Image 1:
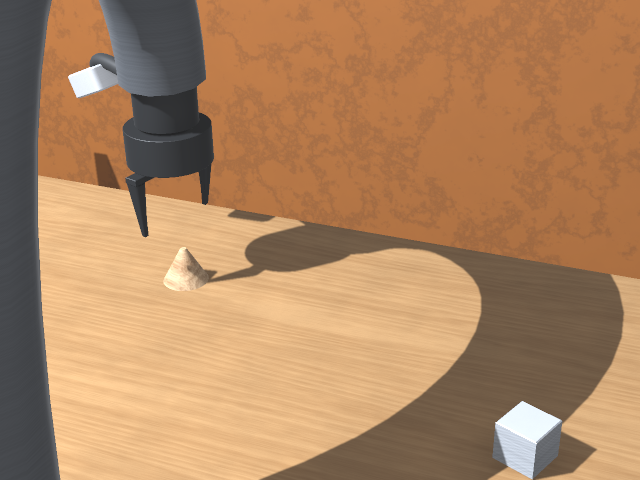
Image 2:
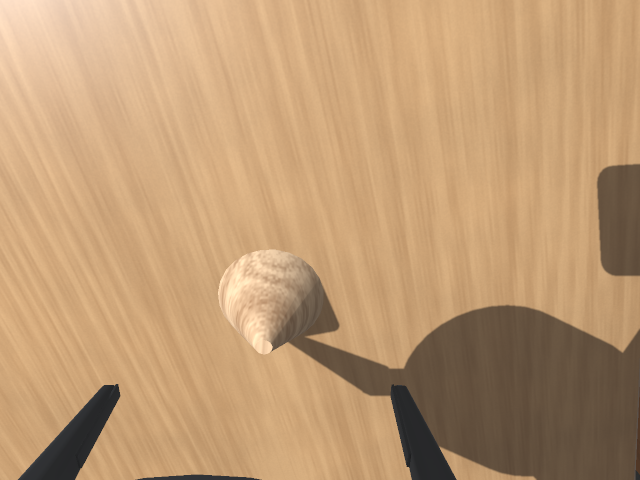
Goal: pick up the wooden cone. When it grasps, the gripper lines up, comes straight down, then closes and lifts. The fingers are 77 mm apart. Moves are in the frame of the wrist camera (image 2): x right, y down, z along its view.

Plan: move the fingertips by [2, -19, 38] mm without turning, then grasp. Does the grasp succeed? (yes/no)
no

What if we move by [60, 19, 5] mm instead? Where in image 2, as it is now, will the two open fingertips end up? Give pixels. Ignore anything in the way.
[331, 450] and [589, 449]

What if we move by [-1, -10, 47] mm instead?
[169, 325] and [369, 325]

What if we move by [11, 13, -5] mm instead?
[153, 444] and [434, 443]
